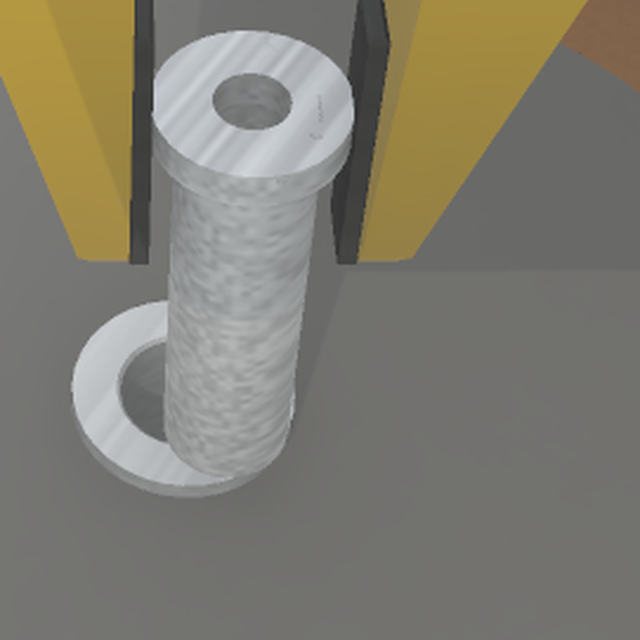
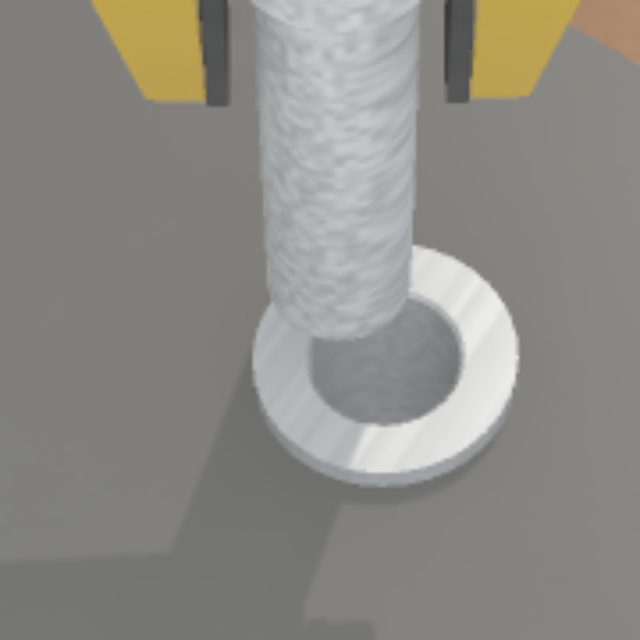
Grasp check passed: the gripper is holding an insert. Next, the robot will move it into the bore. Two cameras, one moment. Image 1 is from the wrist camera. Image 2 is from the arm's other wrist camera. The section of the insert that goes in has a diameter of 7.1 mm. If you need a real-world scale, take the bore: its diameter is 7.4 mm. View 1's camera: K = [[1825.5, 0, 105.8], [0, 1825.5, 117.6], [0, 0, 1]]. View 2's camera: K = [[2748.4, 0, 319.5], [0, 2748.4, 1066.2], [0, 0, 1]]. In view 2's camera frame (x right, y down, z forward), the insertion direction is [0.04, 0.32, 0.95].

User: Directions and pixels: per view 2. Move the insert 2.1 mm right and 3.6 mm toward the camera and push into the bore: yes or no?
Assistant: Yes. It's already straight, so go ahead.
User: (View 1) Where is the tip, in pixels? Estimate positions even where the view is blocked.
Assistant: (225, 424)
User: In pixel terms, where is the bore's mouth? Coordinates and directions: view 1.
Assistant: (183, 389)
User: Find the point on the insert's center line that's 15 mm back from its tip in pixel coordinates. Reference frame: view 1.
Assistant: (239, 256)
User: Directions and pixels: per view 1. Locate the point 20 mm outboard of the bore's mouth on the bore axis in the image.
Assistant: (209, 164)
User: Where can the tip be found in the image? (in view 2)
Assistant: (338, 277)
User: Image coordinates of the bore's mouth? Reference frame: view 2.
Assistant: (385, 356)
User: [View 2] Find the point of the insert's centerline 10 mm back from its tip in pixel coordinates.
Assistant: (337, 152)
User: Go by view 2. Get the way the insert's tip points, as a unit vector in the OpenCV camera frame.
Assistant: [0.01, 0.30, 0.95]
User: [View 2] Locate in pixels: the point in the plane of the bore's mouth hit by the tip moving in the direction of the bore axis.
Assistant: (340, 297)
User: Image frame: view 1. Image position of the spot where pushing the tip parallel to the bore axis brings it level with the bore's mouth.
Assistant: (223, 440)
